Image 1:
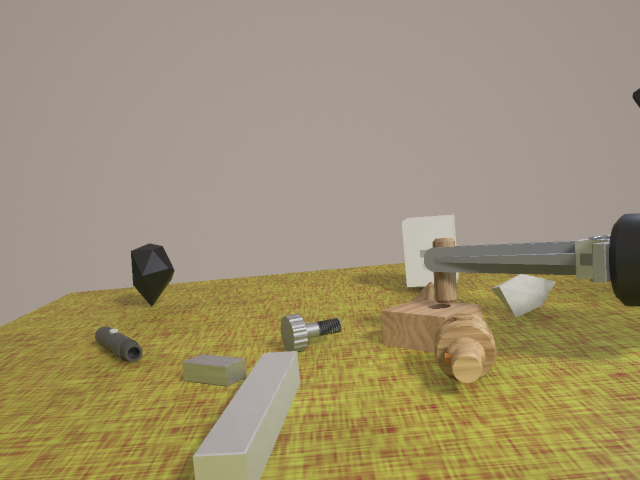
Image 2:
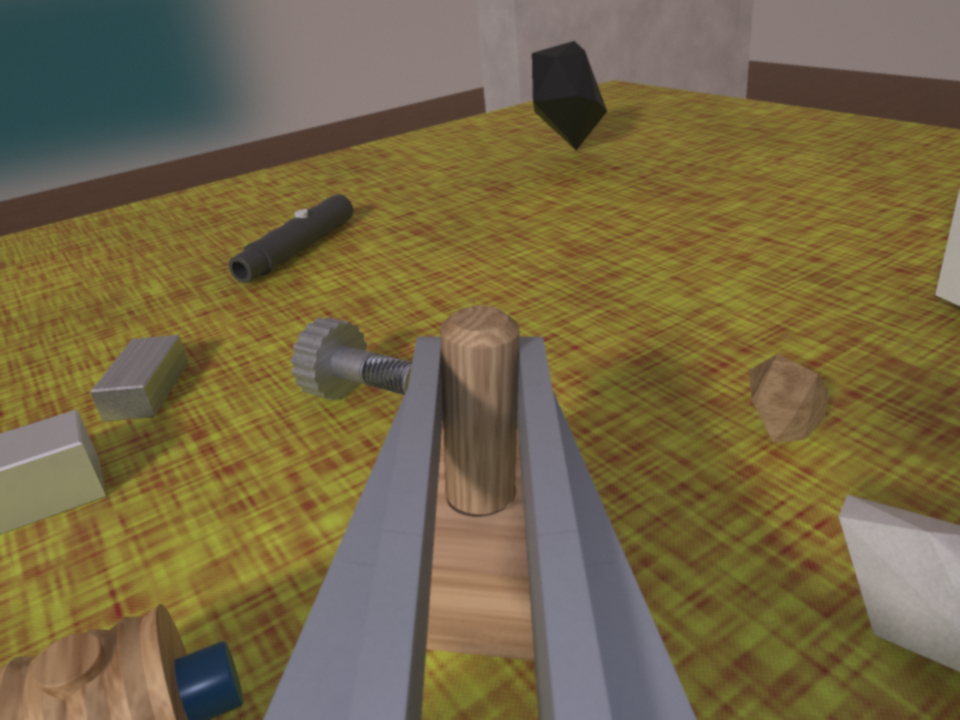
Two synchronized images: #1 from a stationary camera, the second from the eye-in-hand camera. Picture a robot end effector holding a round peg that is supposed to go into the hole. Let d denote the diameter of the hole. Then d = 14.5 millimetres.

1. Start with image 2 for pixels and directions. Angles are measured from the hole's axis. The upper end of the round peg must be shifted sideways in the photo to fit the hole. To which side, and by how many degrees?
Left, 6°
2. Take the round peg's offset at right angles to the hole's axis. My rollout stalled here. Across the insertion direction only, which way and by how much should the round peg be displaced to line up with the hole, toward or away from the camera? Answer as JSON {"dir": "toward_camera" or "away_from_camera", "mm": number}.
{"dir": "away_from_camera", "mm": 4.8}
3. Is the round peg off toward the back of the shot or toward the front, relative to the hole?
Toward the front
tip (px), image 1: [445, 302]
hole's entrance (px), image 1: [439, 306]
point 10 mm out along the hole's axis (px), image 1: [437, 290]
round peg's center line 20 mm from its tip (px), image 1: [444, 270]
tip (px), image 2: [479, 498]
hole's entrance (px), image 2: [481, 492]
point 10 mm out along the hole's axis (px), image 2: [476, 453]
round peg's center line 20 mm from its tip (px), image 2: [479, 413]
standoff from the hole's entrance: 2.6 mm
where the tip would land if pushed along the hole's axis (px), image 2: [481, 508]
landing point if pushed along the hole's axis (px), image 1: [446, 306]
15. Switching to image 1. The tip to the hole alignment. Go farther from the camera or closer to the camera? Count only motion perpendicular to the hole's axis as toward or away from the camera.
farther
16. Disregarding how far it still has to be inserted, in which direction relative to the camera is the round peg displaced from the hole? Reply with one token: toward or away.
toward
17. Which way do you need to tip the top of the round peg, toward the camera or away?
toward
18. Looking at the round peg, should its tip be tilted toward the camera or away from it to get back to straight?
away
